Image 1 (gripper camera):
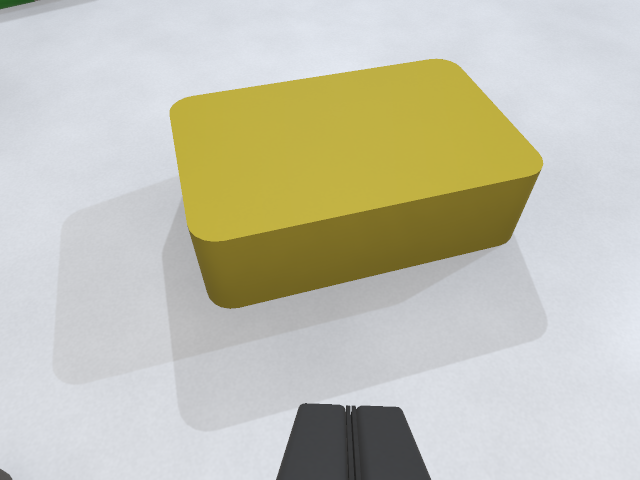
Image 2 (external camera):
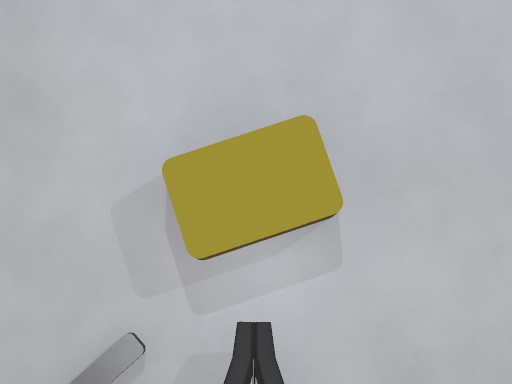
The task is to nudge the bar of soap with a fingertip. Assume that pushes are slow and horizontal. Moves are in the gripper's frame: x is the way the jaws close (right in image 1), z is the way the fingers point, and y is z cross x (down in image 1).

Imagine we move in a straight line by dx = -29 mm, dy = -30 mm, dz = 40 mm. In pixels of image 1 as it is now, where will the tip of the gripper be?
(224, 229)

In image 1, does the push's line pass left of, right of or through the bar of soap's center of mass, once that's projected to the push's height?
Left of it

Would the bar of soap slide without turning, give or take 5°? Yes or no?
No
